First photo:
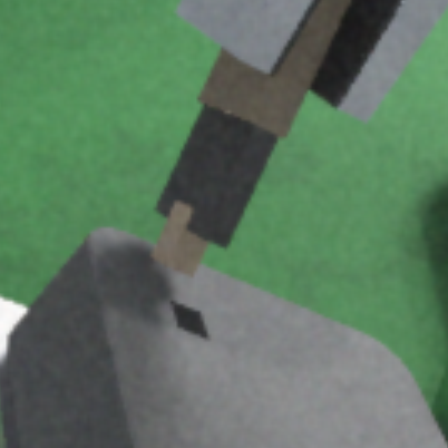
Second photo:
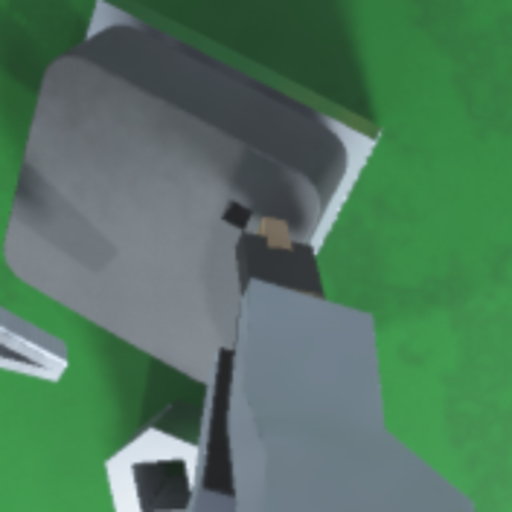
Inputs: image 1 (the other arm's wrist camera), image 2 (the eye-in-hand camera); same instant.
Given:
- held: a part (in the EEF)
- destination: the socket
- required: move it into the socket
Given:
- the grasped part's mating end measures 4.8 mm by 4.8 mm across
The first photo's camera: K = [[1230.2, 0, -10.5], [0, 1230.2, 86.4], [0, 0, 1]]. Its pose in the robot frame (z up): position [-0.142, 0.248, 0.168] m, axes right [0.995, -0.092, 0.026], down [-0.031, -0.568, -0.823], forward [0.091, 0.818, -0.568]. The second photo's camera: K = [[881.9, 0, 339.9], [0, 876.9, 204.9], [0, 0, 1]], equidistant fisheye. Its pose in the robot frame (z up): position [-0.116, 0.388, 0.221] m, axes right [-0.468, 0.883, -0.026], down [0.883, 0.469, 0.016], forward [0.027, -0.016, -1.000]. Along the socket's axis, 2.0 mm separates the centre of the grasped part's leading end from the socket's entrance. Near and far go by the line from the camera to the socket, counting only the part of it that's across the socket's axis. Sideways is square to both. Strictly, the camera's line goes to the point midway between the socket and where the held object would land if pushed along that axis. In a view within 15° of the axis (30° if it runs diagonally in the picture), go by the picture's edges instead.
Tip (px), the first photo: (171, 267)
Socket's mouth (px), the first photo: (189, 319)
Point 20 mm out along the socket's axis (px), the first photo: (279, 222)
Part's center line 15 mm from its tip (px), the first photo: (215, 171)
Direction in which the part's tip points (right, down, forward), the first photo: [-0.42, 0.91, 0.03]
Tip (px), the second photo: (270, 227)
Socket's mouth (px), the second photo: (236, 215)
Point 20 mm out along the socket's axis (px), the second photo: (198, 265)
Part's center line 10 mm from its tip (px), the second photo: (276, 260)
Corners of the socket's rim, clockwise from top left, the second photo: (229, 198), (253, 211), (244, 231), (220, 218)
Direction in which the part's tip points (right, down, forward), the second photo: [-0.18, -0.62, 0.77]
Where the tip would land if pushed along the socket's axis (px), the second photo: (273, 222)
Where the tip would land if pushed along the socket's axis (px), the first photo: (163, 276)
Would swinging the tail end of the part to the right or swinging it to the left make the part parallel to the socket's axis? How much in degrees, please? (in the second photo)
27 deg left
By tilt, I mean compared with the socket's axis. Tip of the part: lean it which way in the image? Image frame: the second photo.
Right
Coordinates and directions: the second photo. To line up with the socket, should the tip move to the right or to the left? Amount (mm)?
6.9 mm left
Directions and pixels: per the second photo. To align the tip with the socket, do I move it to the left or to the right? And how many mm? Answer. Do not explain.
6.9 mm left
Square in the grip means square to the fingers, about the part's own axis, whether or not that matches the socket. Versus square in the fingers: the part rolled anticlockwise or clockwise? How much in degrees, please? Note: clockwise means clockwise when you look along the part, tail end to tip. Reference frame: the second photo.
Hard to tell from this view: probably between 23 deg clockwise and 5 deg anticlockwise. I'd look again from closer, or from another side.
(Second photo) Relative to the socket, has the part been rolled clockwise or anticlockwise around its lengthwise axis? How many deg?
Hard to tell from this view: somewhere between 6 deg clockwise and 23 deg anticlockwise. A closer look or another angle would help.
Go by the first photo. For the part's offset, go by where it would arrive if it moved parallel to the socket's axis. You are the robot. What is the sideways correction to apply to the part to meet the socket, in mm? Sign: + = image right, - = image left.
+6.7 mm
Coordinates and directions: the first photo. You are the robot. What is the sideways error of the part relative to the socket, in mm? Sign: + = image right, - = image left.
-6.7 mm
